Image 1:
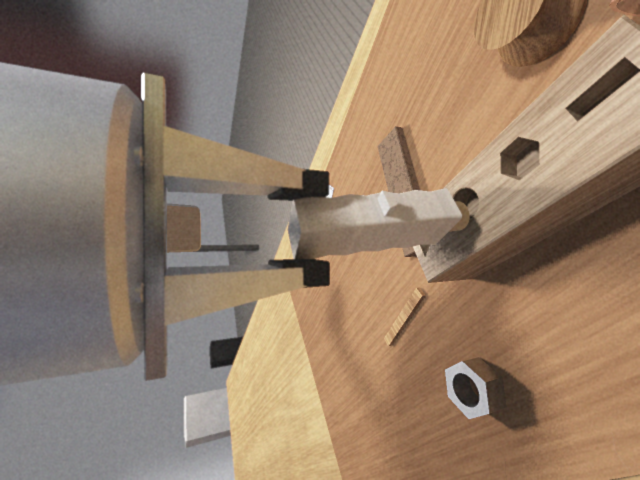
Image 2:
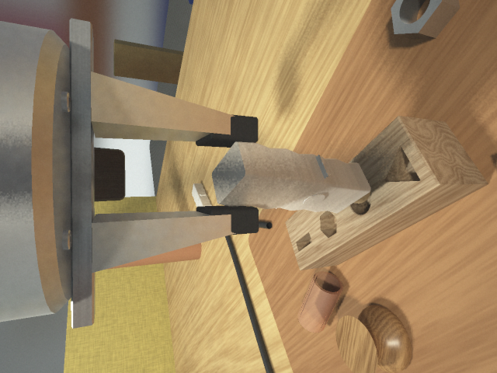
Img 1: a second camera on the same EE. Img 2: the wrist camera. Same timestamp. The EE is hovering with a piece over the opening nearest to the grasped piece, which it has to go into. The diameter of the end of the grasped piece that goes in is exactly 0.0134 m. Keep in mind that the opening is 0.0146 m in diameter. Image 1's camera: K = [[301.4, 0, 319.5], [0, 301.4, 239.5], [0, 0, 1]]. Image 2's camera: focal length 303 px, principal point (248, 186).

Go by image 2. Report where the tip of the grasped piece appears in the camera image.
(359, 190)

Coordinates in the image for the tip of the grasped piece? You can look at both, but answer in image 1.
(459, 215)

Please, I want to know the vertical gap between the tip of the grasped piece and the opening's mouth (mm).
1 mm

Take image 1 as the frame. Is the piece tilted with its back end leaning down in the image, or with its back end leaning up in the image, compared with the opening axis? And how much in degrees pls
down, 6°

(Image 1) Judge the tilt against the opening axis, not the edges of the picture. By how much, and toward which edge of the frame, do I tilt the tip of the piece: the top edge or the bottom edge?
6° toward the bottom edge

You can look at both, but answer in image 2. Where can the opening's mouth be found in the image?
(359, 200)

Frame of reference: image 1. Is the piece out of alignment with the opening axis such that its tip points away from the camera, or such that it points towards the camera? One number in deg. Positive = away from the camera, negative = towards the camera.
-8

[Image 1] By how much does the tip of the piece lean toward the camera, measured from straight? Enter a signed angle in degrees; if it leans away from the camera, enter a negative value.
8°

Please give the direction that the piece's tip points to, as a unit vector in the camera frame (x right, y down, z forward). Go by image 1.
[0.95, -0.10, 0.28]

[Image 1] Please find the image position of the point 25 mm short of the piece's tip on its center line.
(412, 220)

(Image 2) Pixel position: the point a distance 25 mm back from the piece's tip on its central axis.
(326, 186)

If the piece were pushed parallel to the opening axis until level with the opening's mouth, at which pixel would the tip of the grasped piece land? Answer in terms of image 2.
(361, 190)

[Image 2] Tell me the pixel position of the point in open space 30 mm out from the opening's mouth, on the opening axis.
(311, 202)

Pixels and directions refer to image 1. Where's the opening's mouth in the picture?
(464, 204)

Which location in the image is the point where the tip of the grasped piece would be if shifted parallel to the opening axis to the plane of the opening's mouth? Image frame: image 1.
(461, 215)

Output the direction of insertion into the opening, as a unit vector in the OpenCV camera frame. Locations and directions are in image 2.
[0.91, -0.01, 0.42]

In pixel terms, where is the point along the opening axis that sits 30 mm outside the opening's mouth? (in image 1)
(413, 200)

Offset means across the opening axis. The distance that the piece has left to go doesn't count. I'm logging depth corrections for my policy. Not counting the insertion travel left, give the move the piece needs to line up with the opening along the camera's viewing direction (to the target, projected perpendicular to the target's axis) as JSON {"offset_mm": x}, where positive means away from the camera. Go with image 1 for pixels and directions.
{"offset_mm": -1}

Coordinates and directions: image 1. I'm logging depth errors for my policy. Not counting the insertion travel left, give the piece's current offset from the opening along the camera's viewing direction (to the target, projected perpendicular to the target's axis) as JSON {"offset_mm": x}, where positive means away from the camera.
{"offset_mm": 1}

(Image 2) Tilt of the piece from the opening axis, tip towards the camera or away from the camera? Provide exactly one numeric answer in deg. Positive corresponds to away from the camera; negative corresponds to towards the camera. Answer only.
9

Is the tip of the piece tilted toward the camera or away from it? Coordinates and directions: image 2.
away
